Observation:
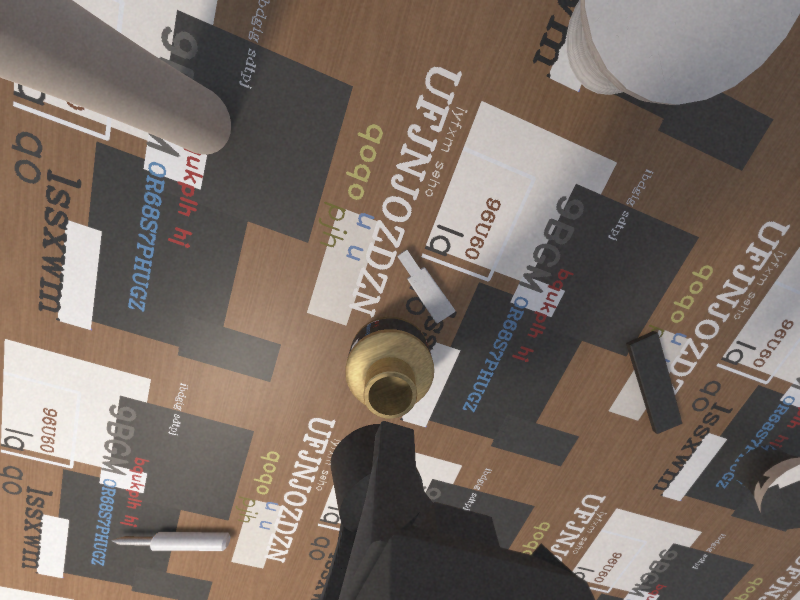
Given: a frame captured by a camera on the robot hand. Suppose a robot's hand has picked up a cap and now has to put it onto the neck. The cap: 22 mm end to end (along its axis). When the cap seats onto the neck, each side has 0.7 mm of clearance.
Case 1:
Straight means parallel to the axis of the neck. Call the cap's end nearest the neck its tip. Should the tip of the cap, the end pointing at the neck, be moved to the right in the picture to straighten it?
Yes
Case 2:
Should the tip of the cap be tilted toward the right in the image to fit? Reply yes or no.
yes
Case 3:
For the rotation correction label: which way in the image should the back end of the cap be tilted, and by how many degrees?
Left, 18.7°
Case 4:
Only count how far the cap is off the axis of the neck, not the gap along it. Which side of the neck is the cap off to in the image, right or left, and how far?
Left, 9.6 mm
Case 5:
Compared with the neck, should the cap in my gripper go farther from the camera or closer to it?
It should go closer to the camera.
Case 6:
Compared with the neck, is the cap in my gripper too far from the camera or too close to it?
It's too far from the camera.
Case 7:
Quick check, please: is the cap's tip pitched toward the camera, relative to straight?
Yes
